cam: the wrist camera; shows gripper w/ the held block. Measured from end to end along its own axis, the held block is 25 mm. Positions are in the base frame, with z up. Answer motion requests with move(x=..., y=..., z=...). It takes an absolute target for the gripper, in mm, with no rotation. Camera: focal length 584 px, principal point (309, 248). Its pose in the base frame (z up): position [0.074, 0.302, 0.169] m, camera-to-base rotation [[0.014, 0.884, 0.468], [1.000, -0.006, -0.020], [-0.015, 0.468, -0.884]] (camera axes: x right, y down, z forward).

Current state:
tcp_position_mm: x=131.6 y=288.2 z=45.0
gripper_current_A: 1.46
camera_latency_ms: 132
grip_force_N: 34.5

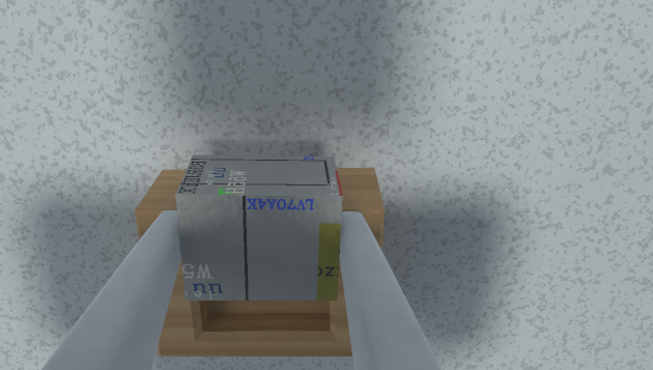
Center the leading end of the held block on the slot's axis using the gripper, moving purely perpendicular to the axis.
move(x=158.9, y=286.4, z=45.0)

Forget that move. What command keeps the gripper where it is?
move(x=131.6, y=288.2, z=45.0)

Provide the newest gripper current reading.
1.46 A
